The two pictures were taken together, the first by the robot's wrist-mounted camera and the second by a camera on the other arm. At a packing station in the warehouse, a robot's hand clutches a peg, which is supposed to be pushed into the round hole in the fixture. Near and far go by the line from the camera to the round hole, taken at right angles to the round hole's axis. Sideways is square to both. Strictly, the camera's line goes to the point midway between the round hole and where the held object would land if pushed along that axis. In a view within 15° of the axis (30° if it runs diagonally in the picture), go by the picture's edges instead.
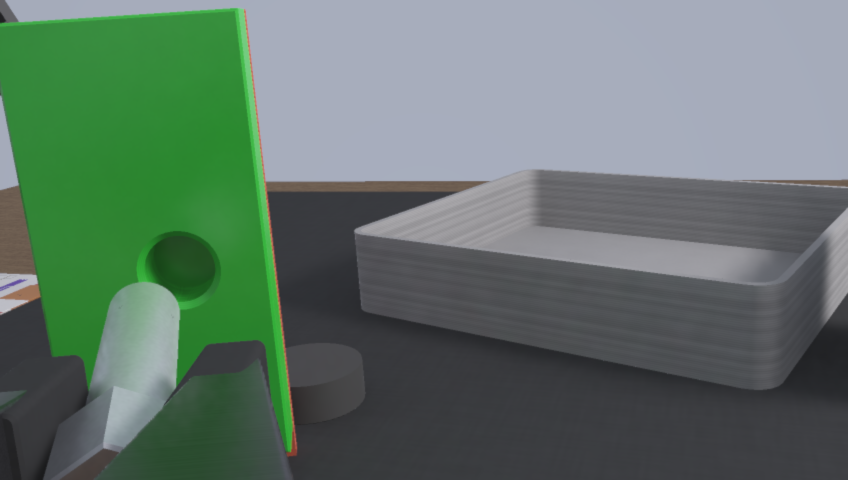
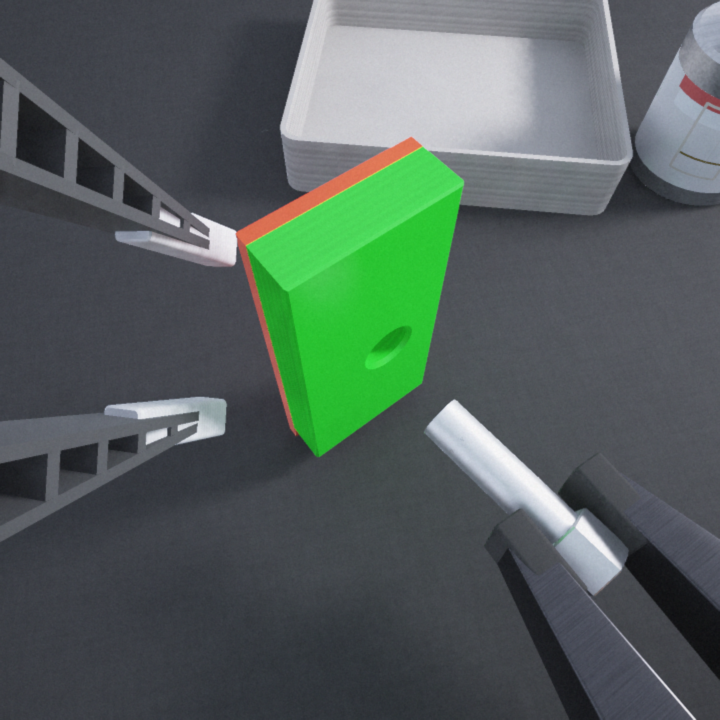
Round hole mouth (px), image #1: (179, 270)
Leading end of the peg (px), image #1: (144, 313)
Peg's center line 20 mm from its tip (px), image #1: (137, 361)
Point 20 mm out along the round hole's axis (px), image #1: (163, 298)
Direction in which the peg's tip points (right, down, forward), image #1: [-0.25, -0.33, 0.91]
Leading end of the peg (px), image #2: (439, 416)
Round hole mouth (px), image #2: (389, 347)
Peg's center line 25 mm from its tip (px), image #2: (505, 478)
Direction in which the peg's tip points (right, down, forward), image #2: [-0.70, -0.67, 0.25]
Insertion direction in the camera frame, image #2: [-0.61, -0.69, 0.38]
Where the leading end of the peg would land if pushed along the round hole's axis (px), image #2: (382, 353)
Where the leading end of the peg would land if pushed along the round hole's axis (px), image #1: (167, 274)

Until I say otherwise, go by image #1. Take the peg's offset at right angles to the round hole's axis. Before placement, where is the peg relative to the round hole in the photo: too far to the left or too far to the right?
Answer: It's too far to the left.

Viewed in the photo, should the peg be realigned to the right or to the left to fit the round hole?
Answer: Right

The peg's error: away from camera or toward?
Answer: Away from the camera.

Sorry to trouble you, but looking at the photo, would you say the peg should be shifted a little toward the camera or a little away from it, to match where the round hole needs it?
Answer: toward

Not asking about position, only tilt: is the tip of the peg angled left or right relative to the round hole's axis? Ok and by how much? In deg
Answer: Left, 9 degrees

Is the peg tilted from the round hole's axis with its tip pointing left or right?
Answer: Left

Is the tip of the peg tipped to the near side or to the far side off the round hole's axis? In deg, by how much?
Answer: Near side, 1 degree
